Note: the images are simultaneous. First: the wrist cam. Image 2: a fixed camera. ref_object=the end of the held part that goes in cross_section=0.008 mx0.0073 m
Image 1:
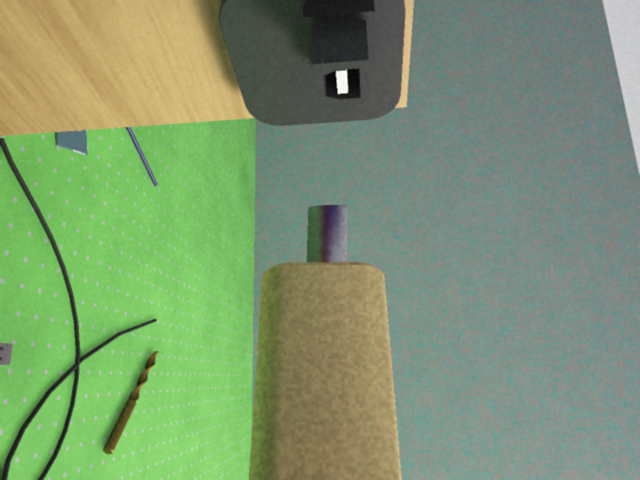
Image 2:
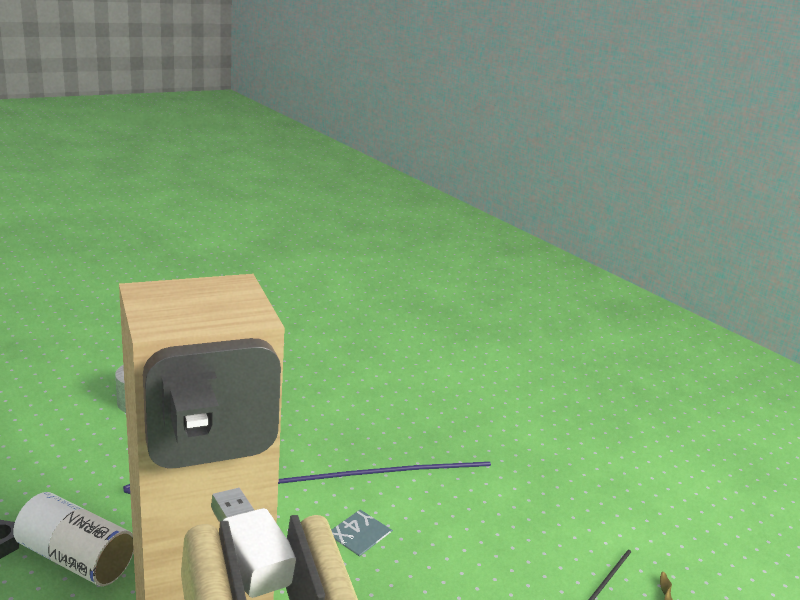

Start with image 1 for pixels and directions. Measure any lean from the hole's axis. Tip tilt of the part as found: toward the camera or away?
As found, the tip is tilted 11° toward the camera.

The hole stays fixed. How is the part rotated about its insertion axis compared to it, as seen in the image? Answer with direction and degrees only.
clockwise 5 degrees

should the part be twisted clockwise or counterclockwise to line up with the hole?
counterclockwise

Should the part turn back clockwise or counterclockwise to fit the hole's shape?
counterclockwise

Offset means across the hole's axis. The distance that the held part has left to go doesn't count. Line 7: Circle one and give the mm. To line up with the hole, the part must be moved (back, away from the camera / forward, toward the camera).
Forward, toward the camera, 1.7 mm

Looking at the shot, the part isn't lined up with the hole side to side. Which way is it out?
Left

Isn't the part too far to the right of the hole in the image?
No
